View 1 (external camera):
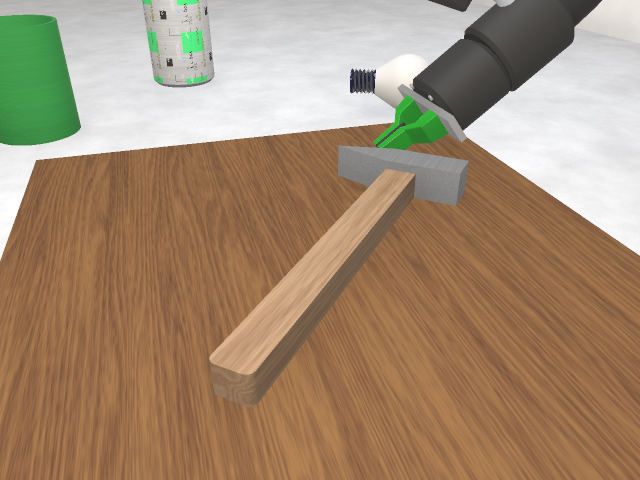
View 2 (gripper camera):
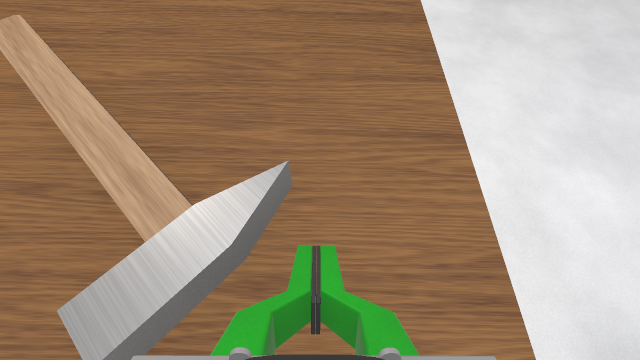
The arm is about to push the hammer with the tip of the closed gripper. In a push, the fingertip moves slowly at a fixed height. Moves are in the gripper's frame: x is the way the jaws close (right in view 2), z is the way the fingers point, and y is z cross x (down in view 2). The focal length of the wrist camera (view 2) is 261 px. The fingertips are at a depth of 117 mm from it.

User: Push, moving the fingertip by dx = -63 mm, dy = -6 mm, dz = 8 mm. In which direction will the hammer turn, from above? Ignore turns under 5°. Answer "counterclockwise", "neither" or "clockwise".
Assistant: neither

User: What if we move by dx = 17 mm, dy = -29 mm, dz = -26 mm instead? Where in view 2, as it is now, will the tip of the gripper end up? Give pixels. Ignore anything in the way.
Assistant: (369, 244)

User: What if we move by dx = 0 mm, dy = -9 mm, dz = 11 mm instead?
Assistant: (315, 229)
